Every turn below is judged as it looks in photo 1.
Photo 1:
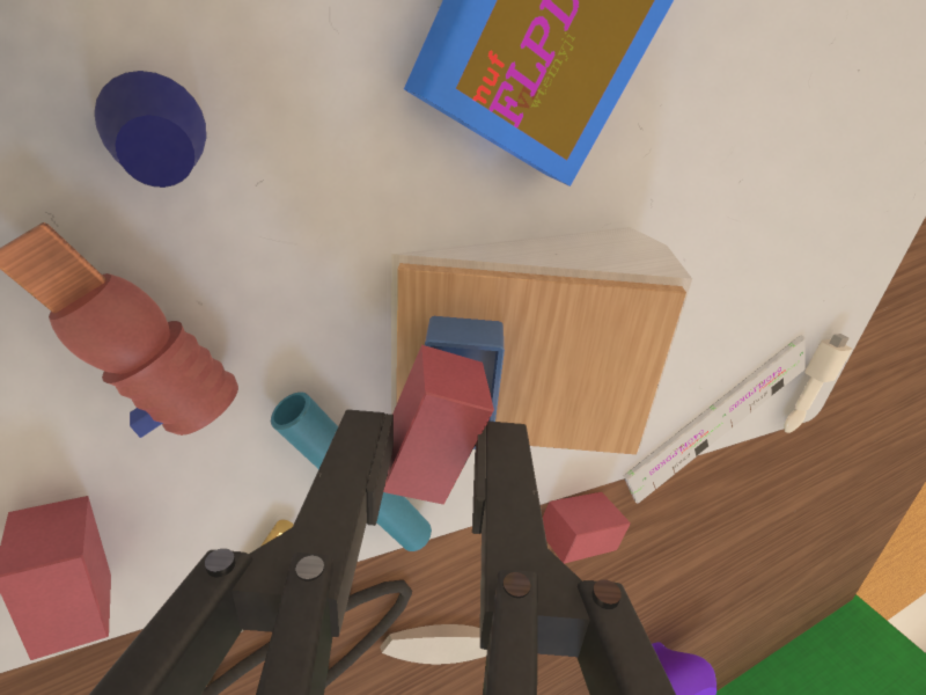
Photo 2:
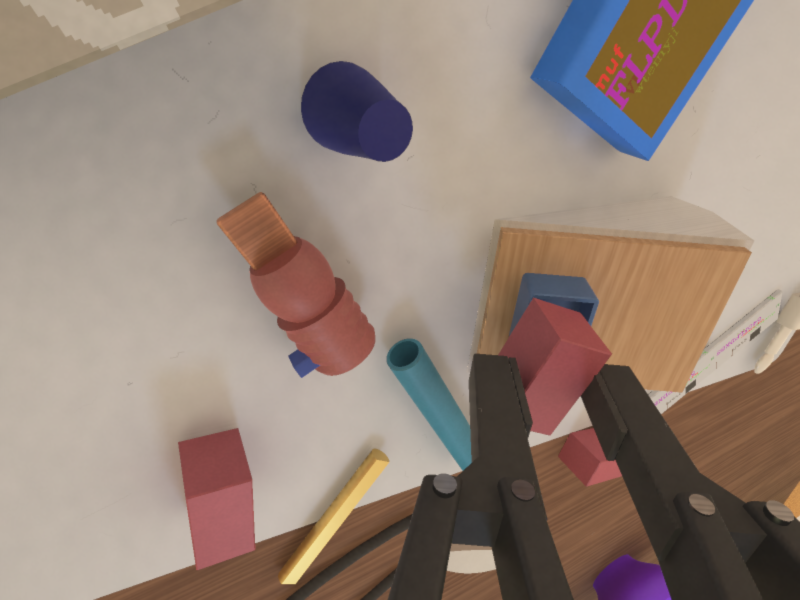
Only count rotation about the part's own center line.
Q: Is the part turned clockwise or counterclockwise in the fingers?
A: Clockwise
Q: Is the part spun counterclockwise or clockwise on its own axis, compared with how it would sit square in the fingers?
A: Clockwise
